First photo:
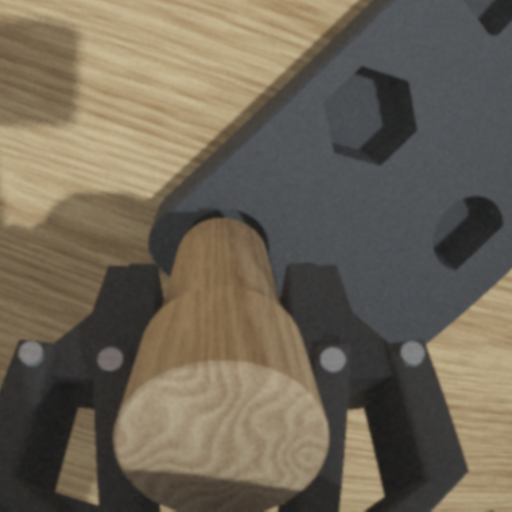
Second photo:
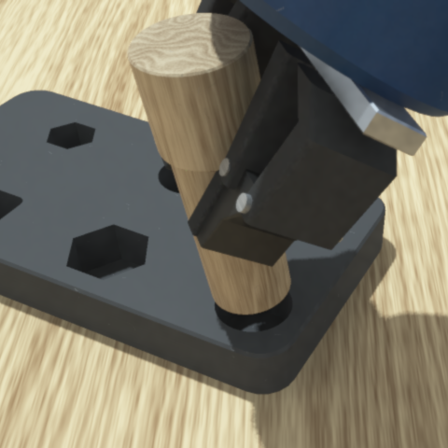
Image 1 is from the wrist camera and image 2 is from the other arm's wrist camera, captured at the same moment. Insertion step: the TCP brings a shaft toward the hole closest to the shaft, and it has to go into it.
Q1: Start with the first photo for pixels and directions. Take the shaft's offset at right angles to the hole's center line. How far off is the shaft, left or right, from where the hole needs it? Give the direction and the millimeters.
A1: 1.3 mm left
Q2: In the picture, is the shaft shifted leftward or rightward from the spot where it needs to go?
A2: It's shifted leftward.
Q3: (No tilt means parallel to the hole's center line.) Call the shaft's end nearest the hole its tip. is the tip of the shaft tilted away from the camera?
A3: yes
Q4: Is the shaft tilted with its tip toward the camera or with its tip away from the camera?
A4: It's tilted 7.5° with its tip away from the camera.
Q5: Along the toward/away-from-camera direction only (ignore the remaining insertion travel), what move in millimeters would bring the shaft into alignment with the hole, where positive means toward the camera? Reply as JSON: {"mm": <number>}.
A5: {"mm": -0.8}
